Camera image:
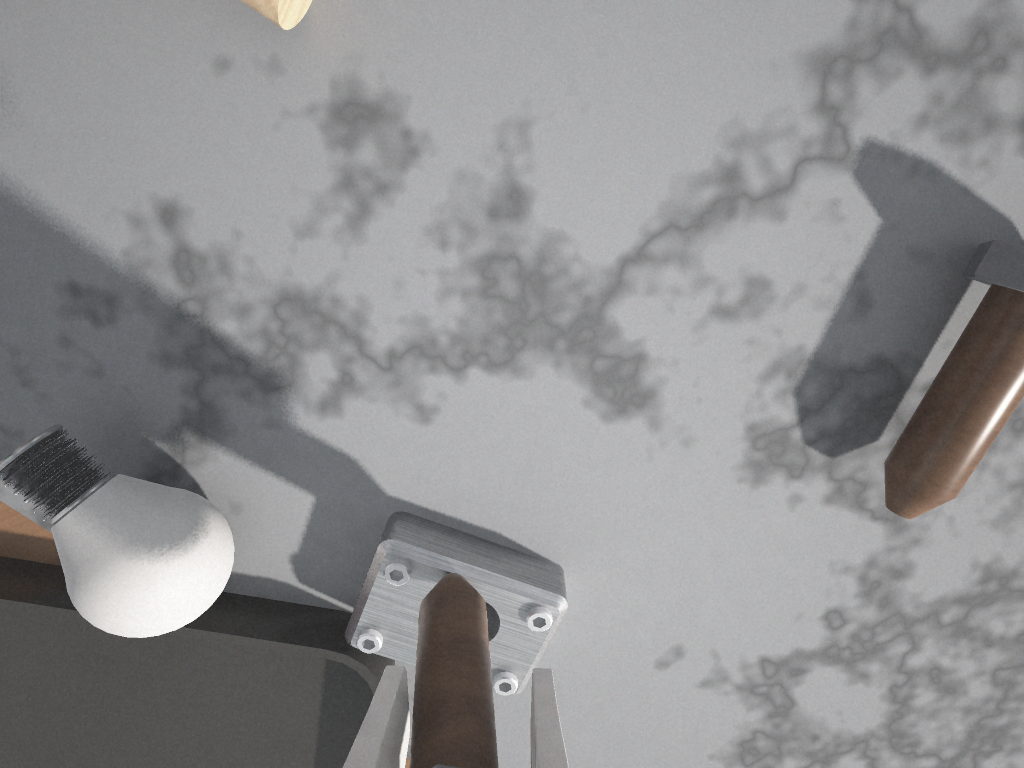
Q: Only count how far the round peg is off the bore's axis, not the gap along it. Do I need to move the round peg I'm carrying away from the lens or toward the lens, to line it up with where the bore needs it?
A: I need to move it away from the lens.
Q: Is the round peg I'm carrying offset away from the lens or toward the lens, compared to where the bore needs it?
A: It's offset toward the lens.
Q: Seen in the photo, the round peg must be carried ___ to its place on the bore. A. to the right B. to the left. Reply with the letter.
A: A
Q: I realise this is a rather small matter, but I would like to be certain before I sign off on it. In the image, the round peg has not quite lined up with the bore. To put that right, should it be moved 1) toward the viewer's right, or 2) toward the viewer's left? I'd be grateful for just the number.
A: 1
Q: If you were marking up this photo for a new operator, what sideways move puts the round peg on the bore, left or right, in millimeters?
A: Right, 4 mm
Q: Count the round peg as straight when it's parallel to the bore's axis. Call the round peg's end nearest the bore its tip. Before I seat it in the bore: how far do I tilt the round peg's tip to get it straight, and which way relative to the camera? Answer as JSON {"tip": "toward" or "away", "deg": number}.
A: {"tip": "away", "deg": 2}
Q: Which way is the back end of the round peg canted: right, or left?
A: It's canted right.
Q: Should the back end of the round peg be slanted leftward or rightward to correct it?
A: It should be slanted leftward.
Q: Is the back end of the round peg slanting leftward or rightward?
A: It slants rightward.
